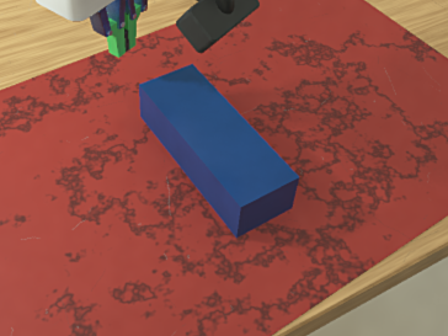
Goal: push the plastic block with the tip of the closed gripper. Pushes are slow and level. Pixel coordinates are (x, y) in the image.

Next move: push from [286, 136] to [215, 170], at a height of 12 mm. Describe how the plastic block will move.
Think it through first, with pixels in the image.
In the image, it goes mostly left.
The center of mass is at [212, 144]. Projected to the push's height, it's at [212, 151].
The push's line passes below the center of mass.
Pushing left, below the center of mass, turns it clockwise.
Answer: It slides, and turns clockwise by about 40° (seen from above).
